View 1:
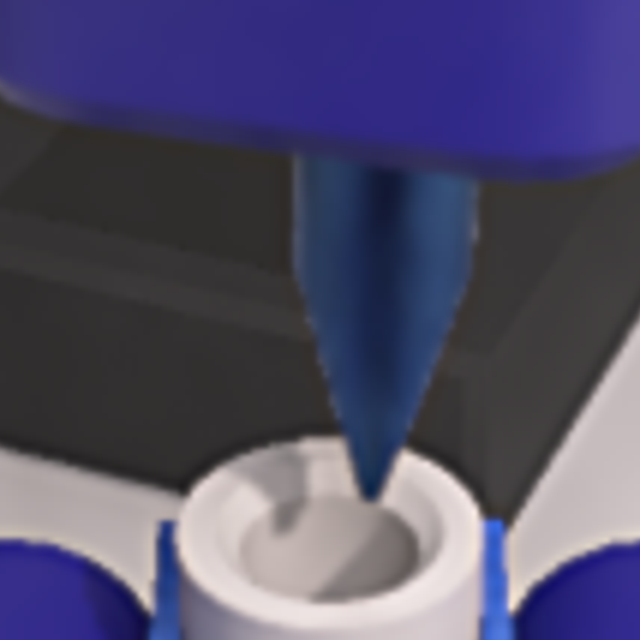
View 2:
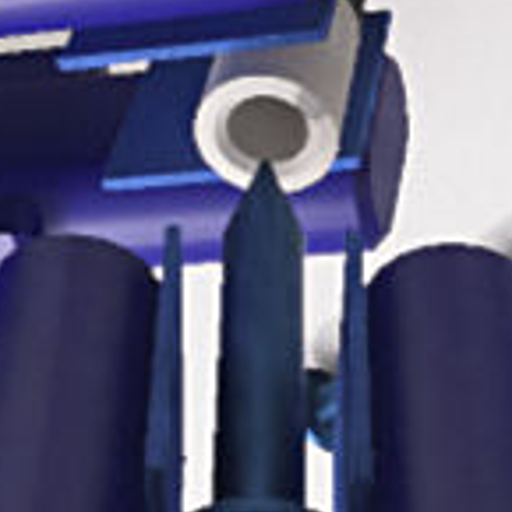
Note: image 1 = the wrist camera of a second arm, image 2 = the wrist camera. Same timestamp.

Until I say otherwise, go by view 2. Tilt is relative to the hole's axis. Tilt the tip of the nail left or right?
Right
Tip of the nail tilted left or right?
Left
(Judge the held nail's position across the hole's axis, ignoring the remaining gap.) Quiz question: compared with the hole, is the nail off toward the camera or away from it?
Away from it
